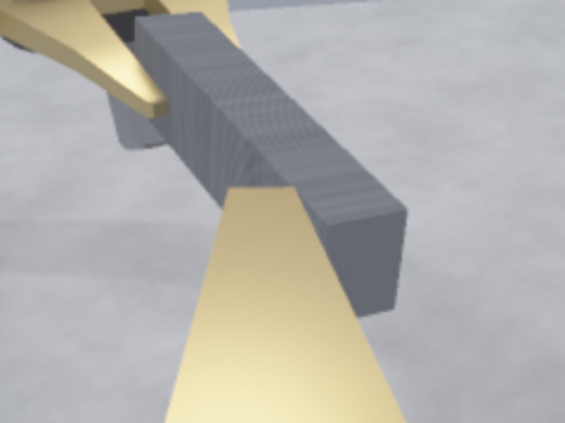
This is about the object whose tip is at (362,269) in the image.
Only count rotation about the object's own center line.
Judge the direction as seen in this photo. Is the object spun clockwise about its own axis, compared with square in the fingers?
yes

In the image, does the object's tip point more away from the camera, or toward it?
toward

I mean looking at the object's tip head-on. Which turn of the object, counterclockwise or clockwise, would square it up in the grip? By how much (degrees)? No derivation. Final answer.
4.2° counterclockwise
